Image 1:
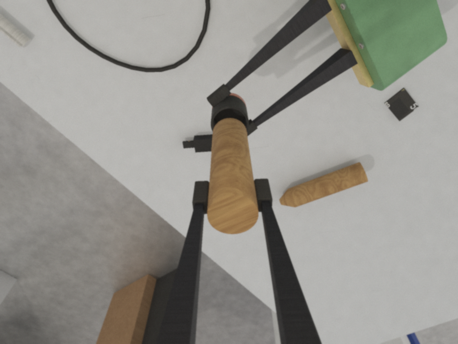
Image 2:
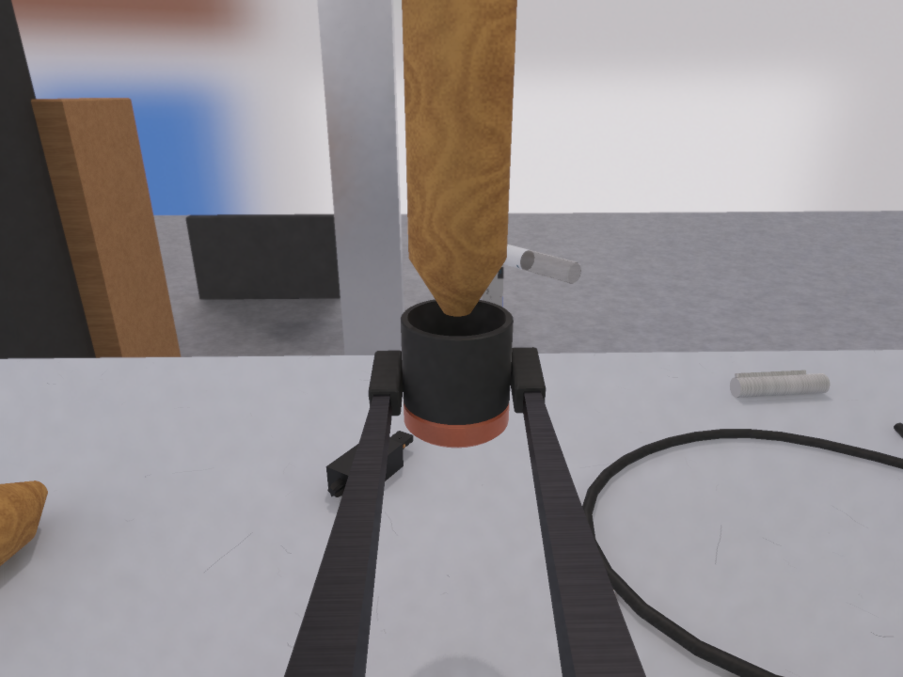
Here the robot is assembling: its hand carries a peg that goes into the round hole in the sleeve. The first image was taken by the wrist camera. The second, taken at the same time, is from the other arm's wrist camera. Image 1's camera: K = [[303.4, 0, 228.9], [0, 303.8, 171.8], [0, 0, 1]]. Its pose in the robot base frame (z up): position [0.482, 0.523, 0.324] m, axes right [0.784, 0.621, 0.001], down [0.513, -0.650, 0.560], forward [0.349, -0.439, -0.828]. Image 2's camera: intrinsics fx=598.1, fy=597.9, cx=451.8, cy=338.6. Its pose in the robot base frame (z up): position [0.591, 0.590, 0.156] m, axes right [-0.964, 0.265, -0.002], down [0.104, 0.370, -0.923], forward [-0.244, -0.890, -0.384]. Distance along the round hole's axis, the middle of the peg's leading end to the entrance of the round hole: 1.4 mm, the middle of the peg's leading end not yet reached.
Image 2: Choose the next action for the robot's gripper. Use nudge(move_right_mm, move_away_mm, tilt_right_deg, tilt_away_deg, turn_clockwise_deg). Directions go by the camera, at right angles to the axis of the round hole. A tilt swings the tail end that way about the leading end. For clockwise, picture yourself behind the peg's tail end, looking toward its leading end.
nudge(-0.1, -0.4, 0, 0, 0)
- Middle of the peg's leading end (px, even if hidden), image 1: [229, 125]
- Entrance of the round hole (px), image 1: [229, 124]
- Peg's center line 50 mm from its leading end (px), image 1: [230, 156]
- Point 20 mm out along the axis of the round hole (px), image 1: [230, 135]
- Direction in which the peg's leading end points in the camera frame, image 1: [-0.02, -0.55, 0.84]
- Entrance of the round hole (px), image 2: [456, 316]
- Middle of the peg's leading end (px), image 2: [457, 311]
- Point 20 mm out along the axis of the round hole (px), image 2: [457, 246]
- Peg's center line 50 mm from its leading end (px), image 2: [458, 120]
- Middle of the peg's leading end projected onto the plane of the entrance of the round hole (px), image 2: [457, 315]
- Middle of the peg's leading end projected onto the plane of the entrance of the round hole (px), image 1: [229, 124]
